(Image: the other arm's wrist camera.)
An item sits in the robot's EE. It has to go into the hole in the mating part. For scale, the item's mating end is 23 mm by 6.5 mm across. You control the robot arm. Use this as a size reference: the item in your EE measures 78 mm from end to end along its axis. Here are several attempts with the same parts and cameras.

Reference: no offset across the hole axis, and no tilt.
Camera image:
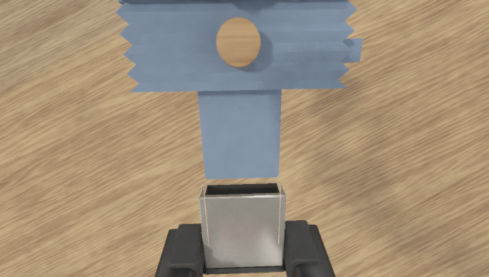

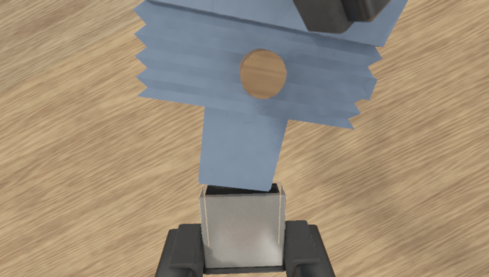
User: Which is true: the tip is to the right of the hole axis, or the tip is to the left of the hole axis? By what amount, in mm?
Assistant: left, 2.5 mm

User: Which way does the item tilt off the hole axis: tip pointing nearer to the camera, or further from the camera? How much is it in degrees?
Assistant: further, 7°

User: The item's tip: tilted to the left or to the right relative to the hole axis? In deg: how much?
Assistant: left, 10°

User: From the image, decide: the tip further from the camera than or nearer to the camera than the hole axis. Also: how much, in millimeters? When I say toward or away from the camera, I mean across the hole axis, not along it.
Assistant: nearer, 0.1 mm
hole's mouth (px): (242, 188)
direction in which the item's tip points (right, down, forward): [-0.17, 0.87, 0.46]

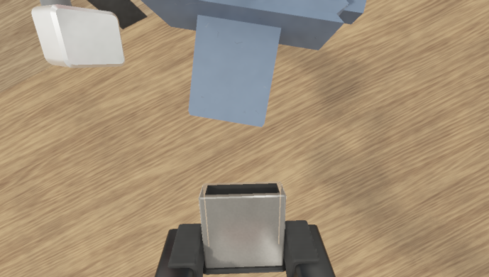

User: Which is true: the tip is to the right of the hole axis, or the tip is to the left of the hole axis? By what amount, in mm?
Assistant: left, 4.0 mm

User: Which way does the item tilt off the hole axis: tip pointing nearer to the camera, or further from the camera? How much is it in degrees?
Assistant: nearer, 6°

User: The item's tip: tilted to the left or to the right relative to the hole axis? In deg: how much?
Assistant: left, 10°

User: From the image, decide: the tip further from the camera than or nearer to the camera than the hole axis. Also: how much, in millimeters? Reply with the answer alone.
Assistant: further, 3.4 mm
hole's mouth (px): (242, 188)
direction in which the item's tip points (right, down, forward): [-0.16, 0.95, 0.25]
